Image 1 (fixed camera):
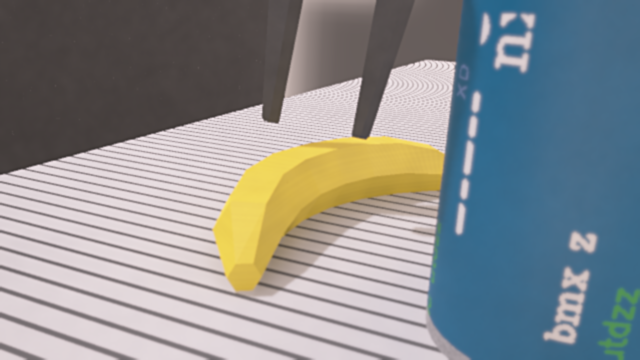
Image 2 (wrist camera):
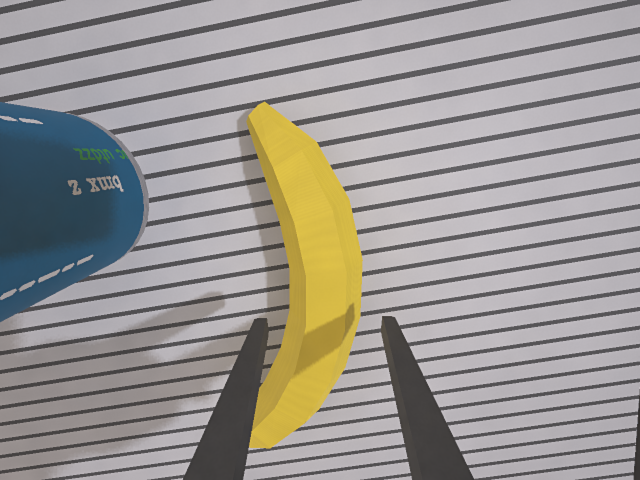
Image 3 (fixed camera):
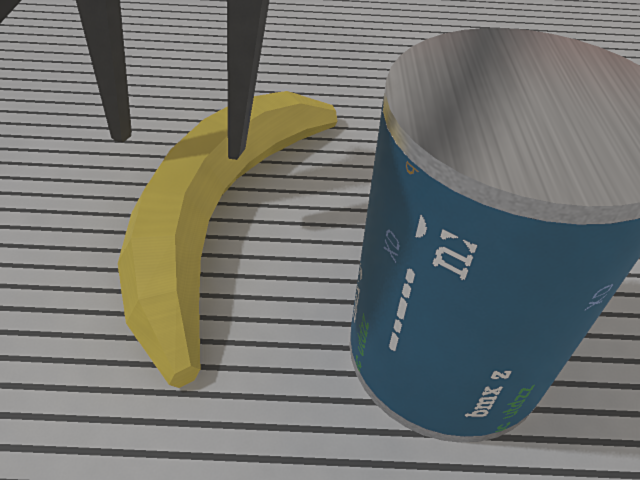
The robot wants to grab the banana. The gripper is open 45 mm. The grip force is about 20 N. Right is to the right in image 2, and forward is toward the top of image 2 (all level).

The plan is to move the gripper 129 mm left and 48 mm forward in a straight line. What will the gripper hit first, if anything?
The can
